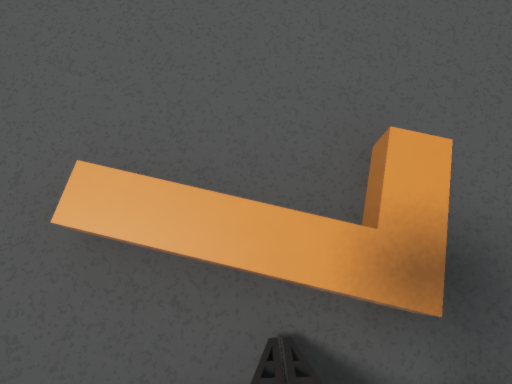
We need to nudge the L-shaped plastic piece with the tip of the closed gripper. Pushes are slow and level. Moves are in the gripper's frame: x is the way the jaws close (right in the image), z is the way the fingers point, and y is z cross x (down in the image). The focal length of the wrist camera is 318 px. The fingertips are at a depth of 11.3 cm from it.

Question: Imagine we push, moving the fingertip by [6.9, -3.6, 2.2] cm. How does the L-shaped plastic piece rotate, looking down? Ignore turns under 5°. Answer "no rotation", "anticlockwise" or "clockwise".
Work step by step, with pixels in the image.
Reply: The push goes from [279, 347] to [450, 228].
In the image, it goes mostly right.
The center of mass is at [286, 226].
The push's line passes below the center of mass.
Pushing right, below the center of mass, turns it counterclockwise.
Answer: anticlockwise

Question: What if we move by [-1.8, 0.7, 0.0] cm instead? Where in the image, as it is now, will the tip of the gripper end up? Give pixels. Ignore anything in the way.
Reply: [228, 365]
